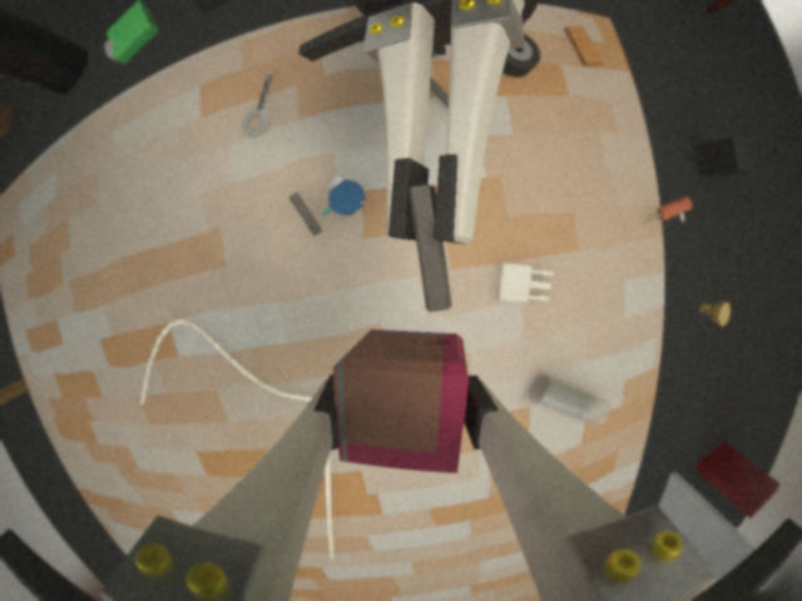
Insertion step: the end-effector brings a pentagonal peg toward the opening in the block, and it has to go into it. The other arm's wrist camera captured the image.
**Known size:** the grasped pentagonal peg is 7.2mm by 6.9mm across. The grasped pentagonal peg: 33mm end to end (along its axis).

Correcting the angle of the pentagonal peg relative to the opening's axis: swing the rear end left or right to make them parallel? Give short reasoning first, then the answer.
Tip at (438, 308)
30 mm back along its center line: (422, 196)
If it were straight, that would be at (441, 196)
The difference has a component of 19.0 px left
At about 3.81 px/mm, that's 19.0 / 3.81 = 5.0 mm
Its rear end leans asin(5.0 / 30) = 10° that way, so its tip points right
Answer: right
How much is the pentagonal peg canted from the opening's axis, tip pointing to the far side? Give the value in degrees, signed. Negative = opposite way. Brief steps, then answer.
Tip at (438, 308)
30 mm back along its center line: (422, 196)
If it were straight, that would be at (441, 196)
The difference has a component of 1.0 px to the near side
At about 0.64 px/mm, that's 1.0 / 0.64 = 1.6 mm
Its rear end leans asin(1.6 / 30) = 3° that way, so its tip points to the far side
Answer: 3
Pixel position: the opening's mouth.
(436, 341)
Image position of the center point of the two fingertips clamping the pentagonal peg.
(428, 240)
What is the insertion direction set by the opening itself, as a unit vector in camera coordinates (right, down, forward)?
[-0.02, 0.99, 0.15]
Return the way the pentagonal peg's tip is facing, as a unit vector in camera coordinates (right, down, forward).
[0.15, 0.97, 0.18]
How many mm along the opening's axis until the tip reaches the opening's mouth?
8.5 mm
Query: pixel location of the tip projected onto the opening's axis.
(437, 310)
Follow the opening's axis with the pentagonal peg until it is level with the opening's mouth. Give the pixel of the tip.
(437, 339)
